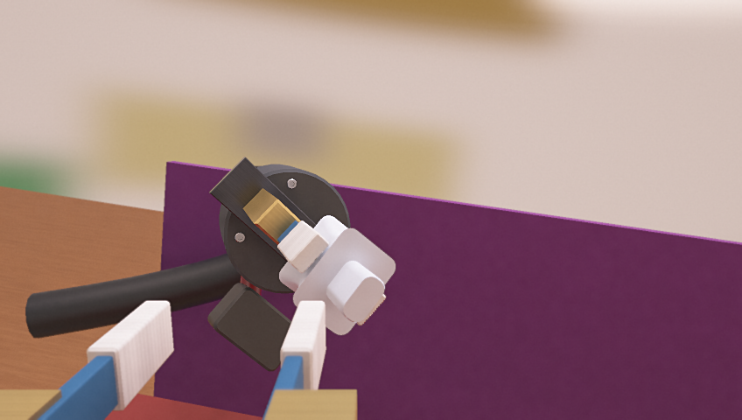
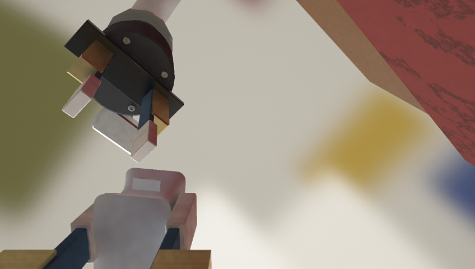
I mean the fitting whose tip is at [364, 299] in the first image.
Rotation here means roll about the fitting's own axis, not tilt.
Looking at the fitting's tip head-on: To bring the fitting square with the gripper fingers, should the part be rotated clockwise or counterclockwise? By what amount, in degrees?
Clockwise, 5 deg
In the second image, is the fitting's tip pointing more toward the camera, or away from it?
Away
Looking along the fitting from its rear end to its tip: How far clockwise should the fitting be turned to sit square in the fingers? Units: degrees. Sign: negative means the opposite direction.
-5
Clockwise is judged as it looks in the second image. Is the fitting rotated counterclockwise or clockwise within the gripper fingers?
Clockwise
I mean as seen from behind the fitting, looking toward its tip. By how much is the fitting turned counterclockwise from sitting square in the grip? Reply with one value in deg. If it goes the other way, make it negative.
-5
